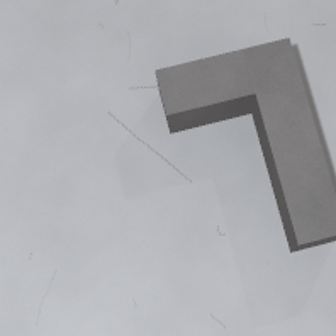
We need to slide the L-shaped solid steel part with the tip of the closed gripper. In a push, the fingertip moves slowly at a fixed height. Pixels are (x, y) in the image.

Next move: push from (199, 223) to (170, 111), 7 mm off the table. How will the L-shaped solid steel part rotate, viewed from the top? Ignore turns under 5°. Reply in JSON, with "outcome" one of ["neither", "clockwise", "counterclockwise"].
{"outcome": "clockwise"}
